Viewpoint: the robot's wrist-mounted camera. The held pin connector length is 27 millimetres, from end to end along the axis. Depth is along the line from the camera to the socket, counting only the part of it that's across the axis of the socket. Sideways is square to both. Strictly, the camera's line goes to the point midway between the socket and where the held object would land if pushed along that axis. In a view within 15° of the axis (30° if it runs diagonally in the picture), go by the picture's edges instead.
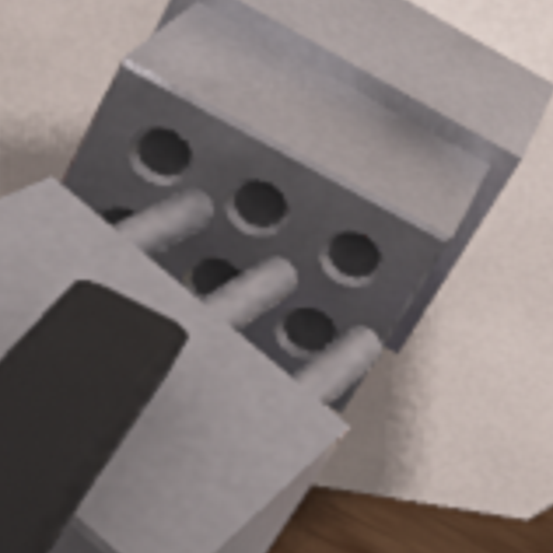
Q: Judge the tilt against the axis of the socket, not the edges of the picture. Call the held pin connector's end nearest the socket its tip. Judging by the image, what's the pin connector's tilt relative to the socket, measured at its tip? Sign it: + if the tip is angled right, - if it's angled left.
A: 15°
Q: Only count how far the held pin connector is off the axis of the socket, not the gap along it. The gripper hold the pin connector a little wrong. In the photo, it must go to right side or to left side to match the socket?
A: Left side
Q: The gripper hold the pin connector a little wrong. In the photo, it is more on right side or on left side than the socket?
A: Right side
